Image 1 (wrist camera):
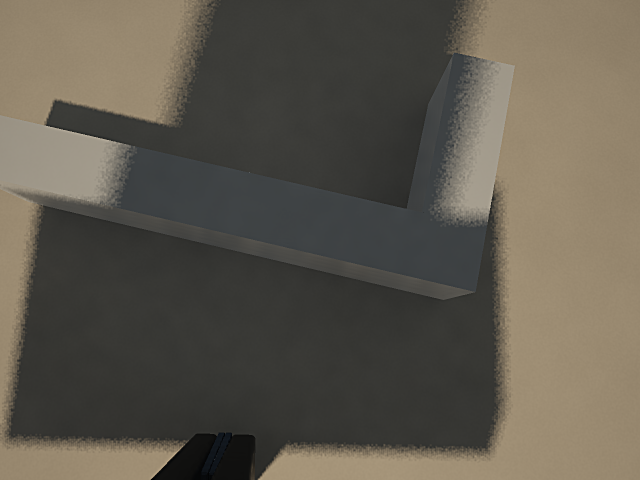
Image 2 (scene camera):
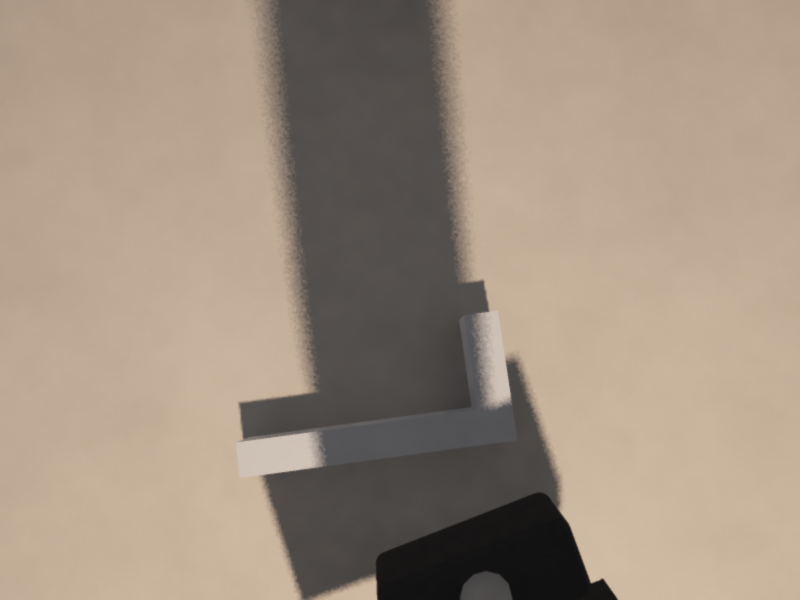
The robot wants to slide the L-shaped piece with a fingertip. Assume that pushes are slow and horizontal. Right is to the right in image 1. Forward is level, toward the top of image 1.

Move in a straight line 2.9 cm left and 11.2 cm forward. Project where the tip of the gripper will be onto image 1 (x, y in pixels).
(147, 90)

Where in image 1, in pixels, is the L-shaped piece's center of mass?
(290, 198)

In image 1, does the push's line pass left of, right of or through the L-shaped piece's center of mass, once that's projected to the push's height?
Left of it

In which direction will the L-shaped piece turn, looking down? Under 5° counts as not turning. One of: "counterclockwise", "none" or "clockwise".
clockwise
